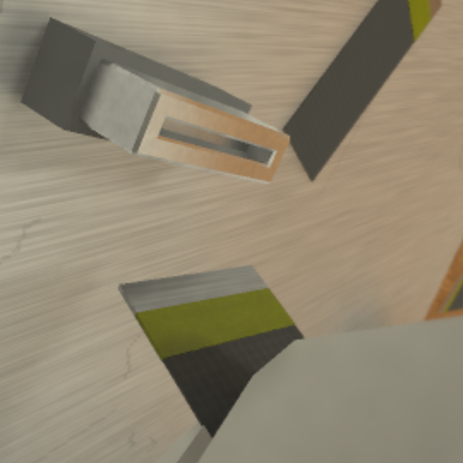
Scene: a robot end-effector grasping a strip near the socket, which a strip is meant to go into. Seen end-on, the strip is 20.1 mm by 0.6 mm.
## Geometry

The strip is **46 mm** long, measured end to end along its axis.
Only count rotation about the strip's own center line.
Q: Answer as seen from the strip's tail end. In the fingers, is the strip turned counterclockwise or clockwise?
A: counterclockwise
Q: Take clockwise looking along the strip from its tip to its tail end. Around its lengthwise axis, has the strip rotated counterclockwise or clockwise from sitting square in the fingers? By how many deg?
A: clockwise, 27 degrees
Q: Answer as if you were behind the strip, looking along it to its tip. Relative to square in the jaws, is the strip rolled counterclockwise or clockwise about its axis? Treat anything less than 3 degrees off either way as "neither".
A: counterclockwise
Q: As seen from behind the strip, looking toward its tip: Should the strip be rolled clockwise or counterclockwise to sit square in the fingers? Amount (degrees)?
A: clockwise, 27 degrees
